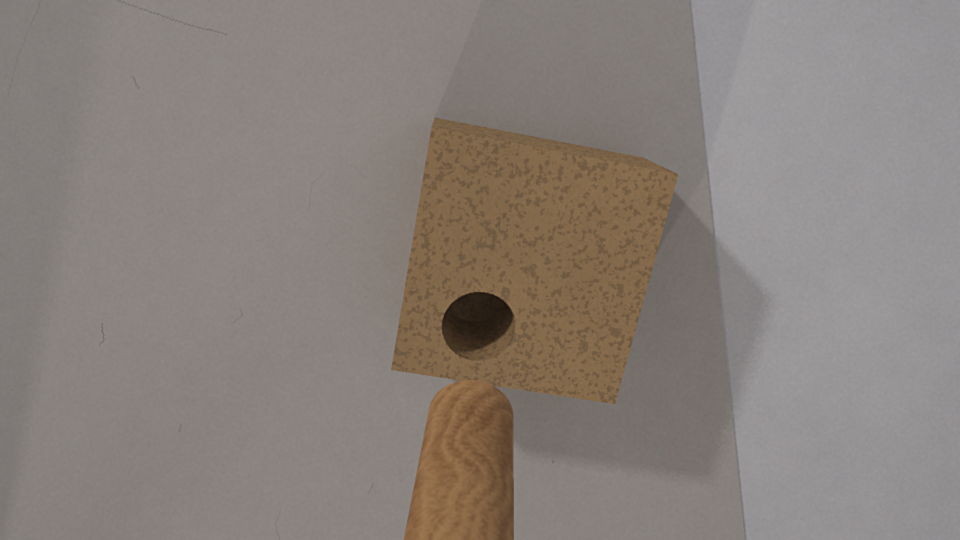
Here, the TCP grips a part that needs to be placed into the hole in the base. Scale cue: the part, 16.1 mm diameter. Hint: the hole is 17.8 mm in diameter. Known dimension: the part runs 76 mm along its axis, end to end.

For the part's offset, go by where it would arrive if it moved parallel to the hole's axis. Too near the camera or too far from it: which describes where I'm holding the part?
Too far from it.

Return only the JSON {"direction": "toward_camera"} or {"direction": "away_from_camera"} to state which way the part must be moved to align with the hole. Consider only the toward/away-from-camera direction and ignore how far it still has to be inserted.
{"direction": "toward_camera"}

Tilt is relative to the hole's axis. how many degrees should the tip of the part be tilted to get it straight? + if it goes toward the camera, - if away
-6.3°

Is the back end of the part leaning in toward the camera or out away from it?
away

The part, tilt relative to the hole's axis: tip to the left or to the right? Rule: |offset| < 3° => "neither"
Right

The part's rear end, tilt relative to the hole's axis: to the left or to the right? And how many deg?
Left, 5.4°

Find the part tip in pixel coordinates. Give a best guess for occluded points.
[470, 416]

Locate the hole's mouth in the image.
[478, 326]

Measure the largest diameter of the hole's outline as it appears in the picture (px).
74 px

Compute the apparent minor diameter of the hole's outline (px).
68 px

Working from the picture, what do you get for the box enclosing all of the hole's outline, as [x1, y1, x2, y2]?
[441, 291, 515, 360]

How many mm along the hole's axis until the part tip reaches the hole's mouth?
37 mm

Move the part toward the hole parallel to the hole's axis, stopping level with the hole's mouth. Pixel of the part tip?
[466, 339]

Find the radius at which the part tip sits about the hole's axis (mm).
4 mm
